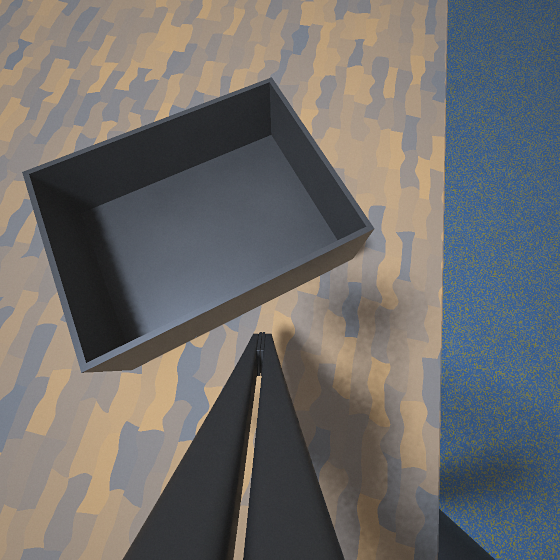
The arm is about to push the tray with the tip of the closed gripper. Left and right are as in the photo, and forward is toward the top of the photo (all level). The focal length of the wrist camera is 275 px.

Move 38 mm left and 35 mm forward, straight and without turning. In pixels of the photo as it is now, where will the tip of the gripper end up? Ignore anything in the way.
(205, 289)

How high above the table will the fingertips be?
52 mm

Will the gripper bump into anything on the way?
Yes.
